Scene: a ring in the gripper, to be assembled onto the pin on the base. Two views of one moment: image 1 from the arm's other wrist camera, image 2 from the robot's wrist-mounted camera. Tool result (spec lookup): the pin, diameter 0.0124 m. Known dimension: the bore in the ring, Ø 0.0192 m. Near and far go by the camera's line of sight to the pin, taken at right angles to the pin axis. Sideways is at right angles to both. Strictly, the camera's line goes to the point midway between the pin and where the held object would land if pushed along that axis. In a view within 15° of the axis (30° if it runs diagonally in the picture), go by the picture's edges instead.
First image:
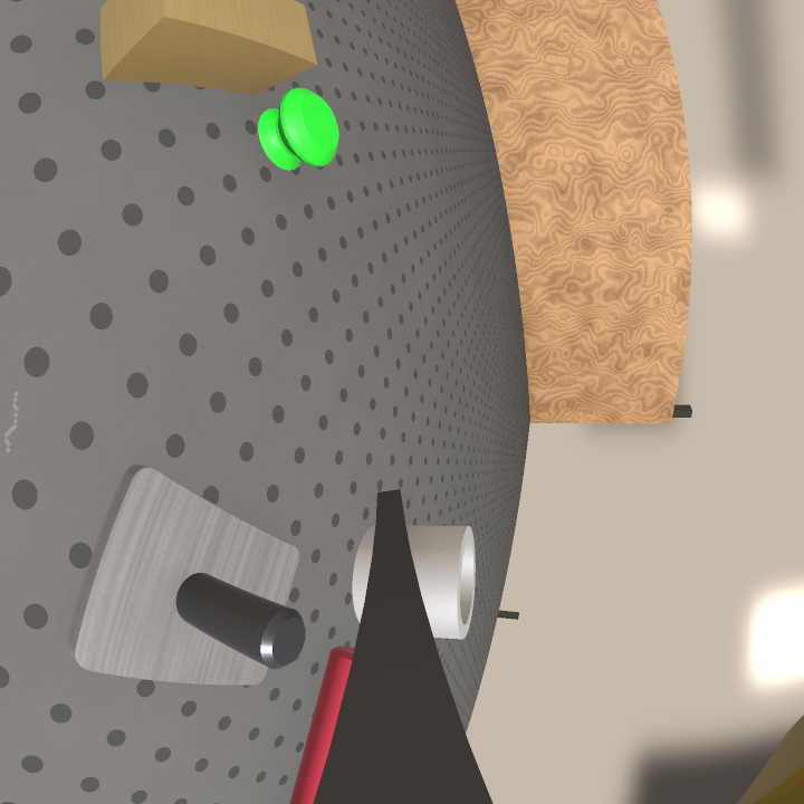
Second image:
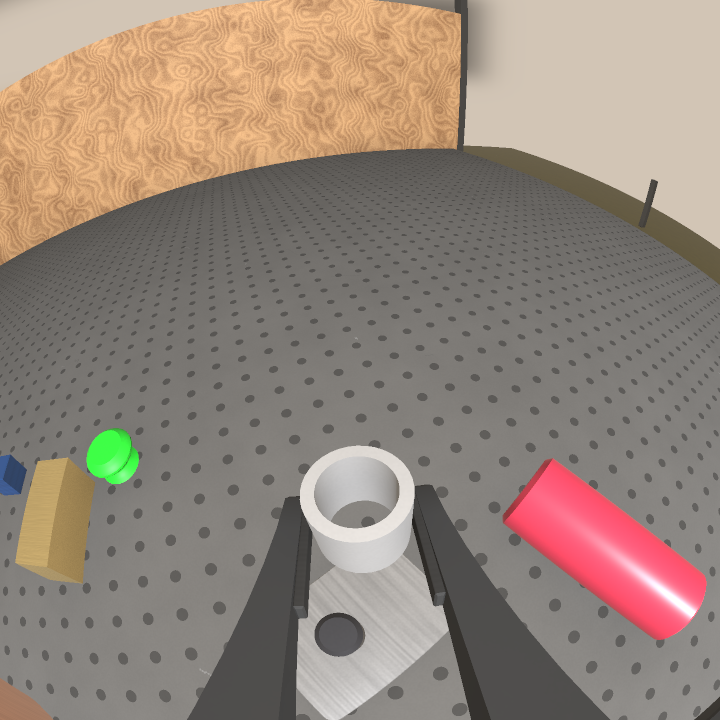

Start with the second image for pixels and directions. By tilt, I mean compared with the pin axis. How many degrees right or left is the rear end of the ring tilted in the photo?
2° left.
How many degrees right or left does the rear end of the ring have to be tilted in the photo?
2° right.
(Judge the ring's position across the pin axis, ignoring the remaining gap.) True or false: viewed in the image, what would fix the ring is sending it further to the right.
False
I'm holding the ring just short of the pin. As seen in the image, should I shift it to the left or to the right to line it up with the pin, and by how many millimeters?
To the left, 6 mm
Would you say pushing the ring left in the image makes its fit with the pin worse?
No
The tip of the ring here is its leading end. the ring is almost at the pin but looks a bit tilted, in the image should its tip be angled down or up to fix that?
its tip should be angled up.
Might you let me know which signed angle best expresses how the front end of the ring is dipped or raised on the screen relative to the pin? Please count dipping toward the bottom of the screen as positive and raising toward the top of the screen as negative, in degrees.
+7°
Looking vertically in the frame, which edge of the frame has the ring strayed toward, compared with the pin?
The top edge
